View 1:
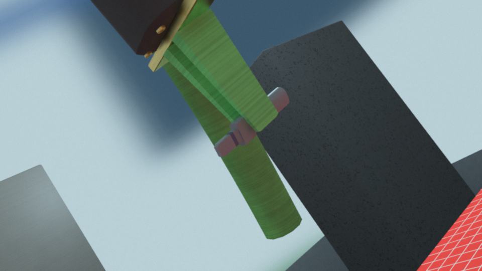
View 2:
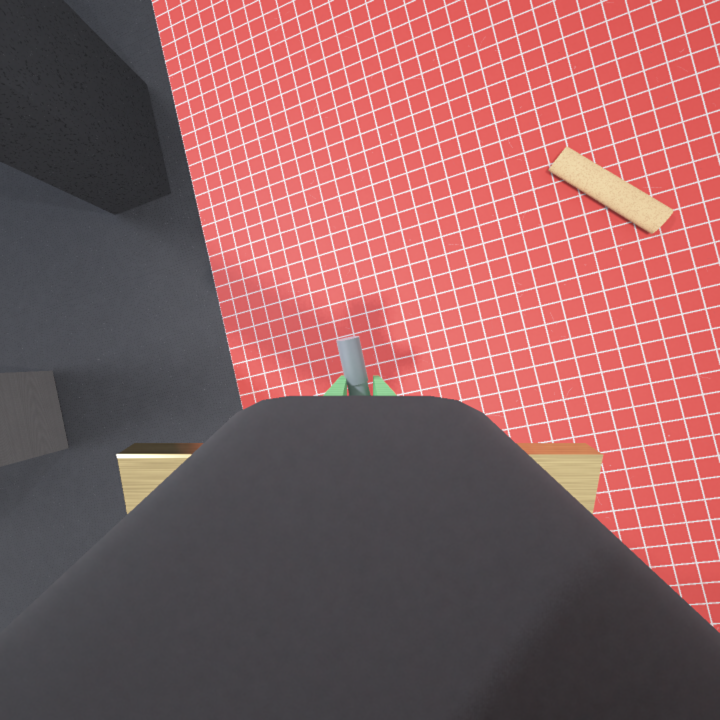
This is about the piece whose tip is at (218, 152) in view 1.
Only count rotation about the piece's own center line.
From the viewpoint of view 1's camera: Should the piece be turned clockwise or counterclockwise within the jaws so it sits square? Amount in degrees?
17.8 degrees counterclockwise
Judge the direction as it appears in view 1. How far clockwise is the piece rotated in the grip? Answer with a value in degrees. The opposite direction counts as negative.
17.8
